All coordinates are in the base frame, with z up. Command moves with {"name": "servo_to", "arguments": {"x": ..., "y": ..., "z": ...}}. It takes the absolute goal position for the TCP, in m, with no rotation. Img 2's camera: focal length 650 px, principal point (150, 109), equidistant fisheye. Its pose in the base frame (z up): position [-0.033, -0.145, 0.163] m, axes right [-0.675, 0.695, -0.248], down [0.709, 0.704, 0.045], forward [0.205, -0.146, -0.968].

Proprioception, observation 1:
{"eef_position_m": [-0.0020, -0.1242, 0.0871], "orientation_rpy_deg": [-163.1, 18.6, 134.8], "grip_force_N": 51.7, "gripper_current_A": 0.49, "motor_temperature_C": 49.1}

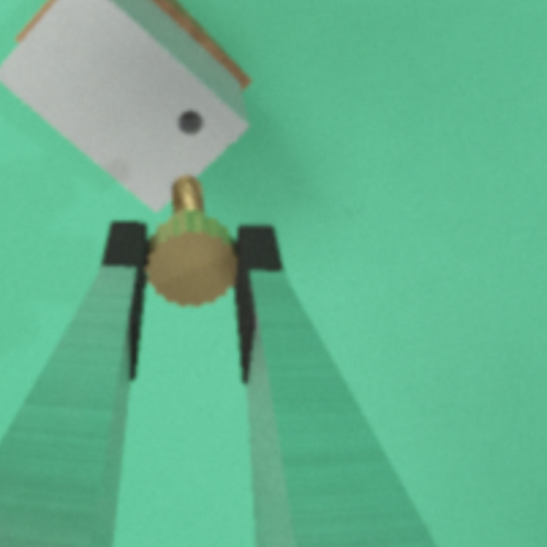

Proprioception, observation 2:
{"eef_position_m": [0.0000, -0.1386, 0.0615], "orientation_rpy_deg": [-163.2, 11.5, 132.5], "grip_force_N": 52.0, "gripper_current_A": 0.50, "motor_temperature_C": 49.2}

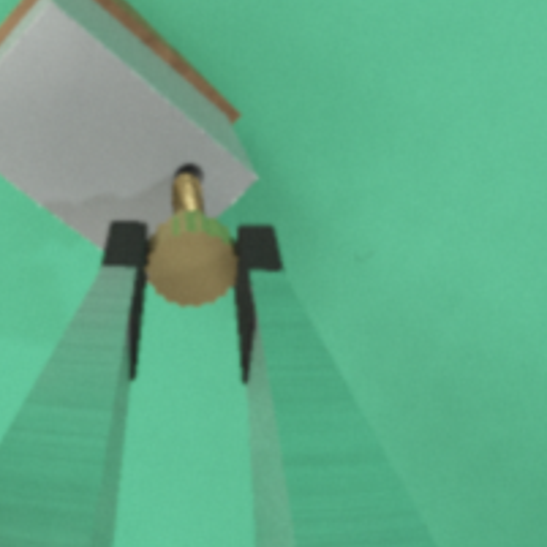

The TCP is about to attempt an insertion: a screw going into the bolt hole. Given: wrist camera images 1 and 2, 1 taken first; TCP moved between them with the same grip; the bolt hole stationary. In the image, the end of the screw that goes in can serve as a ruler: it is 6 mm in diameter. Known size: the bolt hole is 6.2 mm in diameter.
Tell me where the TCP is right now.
[0.0000, -0.1386, 0.0615]

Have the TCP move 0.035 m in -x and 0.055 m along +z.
{"name": "servo_to", "arguments": {"x": -0.0350, "y": -0.1386, "z": 0.1165}}
